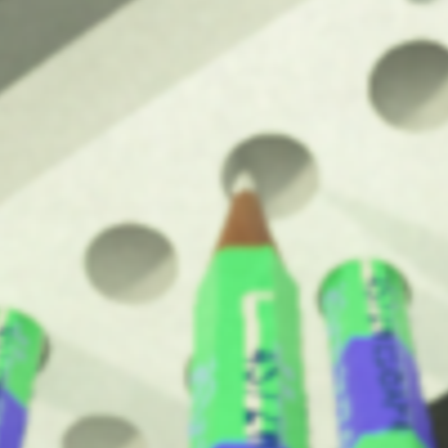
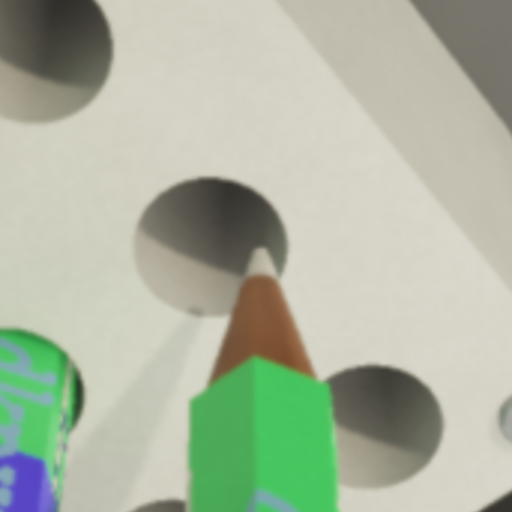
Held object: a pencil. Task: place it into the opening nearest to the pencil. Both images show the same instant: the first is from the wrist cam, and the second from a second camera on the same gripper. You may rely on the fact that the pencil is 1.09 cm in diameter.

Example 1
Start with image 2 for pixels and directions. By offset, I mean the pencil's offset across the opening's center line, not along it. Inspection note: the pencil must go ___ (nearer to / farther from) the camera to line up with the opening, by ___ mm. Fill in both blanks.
Farther from, 3.5 mm
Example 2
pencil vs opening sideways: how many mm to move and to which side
3.9 mm, left
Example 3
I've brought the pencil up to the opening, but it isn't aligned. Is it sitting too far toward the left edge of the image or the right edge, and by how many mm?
The right edge, 3.9 mm
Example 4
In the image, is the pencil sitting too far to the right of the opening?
Yes
